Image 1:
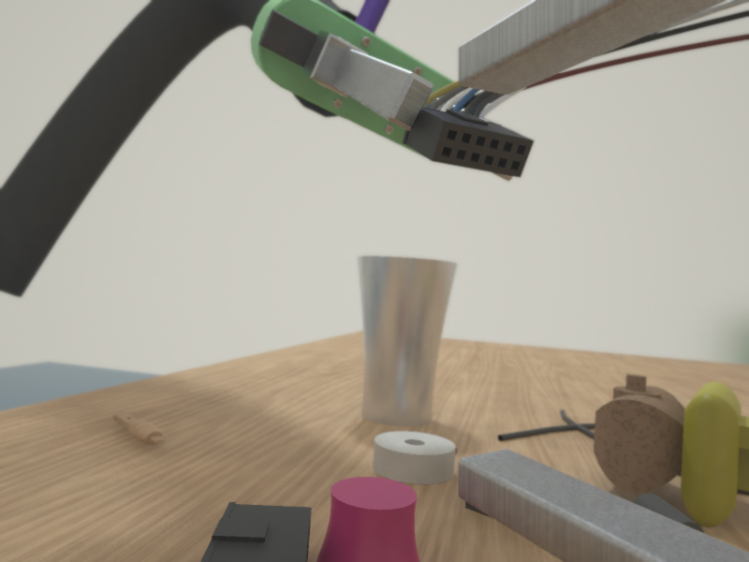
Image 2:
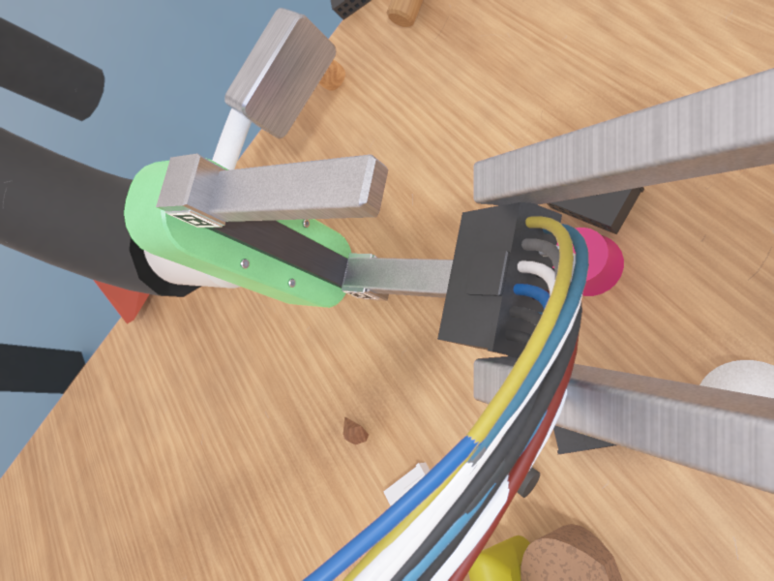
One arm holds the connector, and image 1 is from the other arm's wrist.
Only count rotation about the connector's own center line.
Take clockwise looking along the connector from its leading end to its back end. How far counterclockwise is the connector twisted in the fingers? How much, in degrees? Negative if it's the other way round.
13
